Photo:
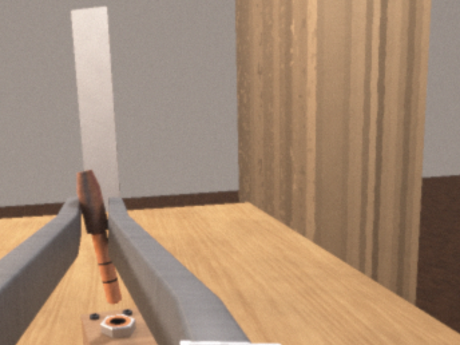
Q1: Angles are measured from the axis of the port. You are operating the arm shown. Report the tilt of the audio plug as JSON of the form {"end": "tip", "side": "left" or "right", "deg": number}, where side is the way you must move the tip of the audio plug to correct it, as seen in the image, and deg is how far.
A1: {"end": "tip", "side": "left", "deg": 9}
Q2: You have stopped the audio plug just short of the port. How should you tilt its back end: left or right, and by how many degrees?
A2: Right, 9°
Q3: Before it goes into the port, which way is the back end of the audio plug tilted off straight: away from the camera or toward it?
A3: The back end is tilted 4° away from the camera.
